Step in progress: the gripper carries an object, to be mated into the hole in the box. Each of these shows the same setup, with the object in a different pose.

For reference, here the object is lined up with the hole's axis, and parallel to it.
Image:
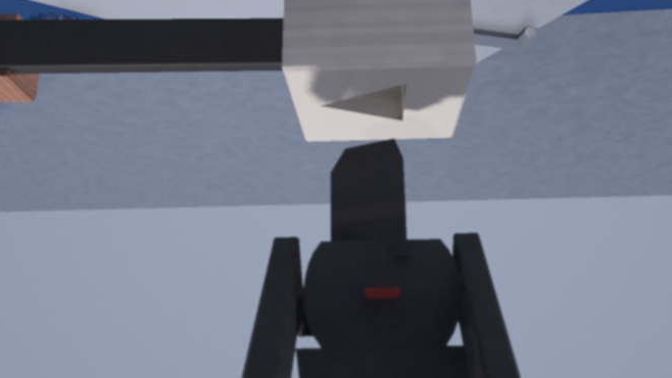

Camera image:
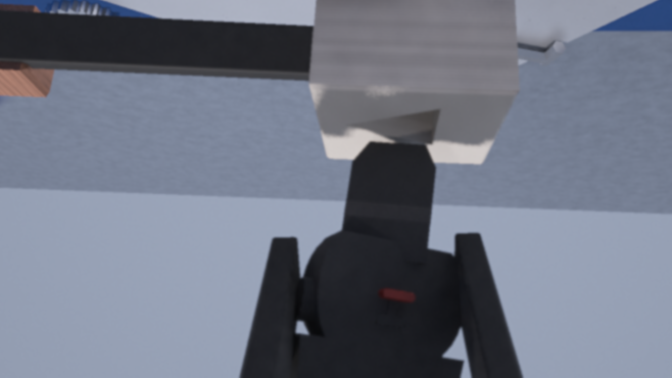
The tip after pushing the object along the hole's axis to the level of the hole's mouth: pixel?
(400, 137)

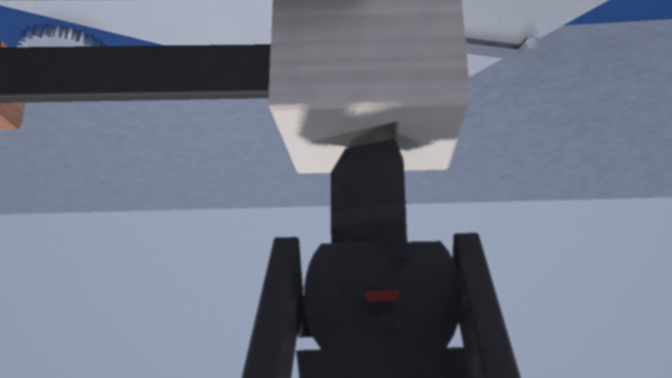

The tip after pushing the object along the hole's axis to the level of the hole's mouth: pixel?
(377, 141)

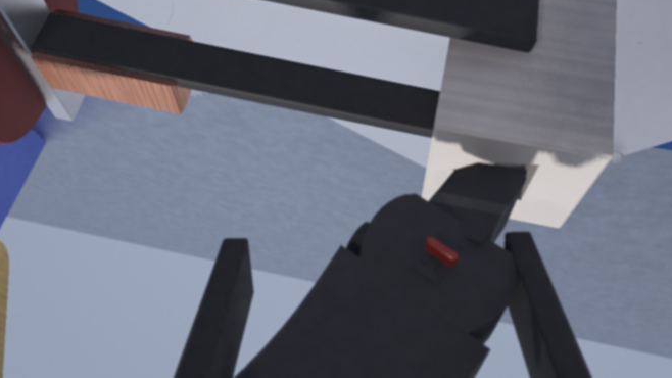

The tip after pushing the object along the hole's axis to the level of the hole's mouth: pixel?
(507, 163)

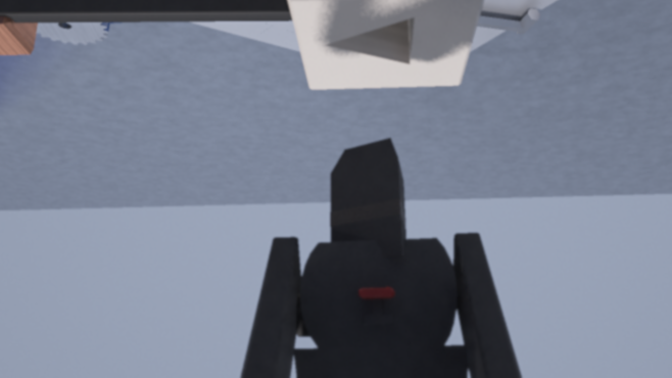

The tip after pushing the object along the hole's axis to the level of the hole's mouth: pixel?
(374, 61)

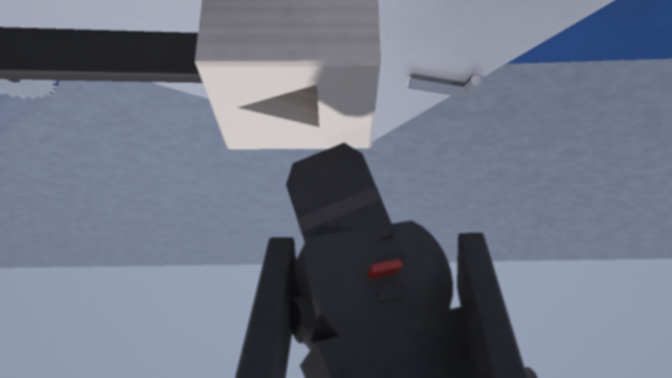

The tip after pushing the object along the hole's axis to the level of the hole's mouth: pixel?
(322, 109)

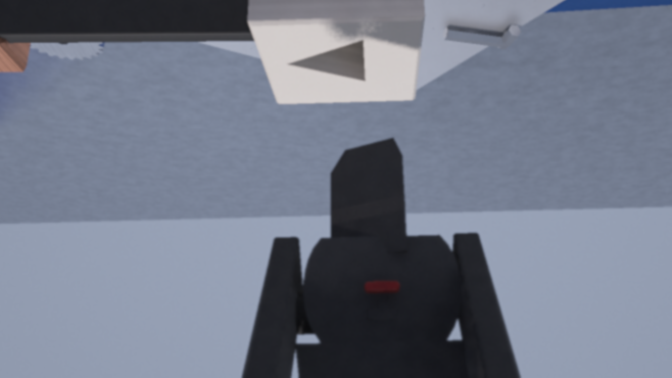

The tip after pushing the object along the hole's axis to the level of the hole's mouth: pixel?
(374, 52)

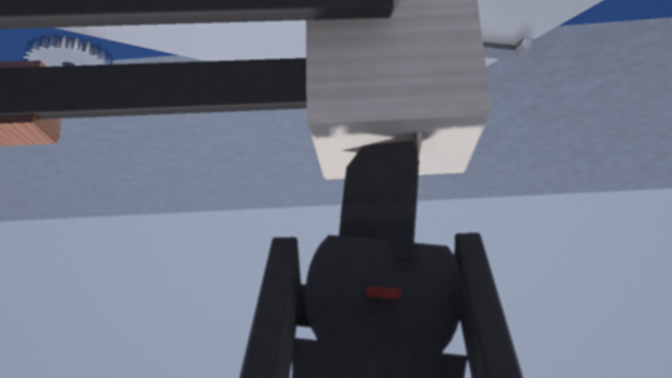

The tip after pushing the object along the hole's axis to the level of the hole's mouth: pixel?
(394, 133)
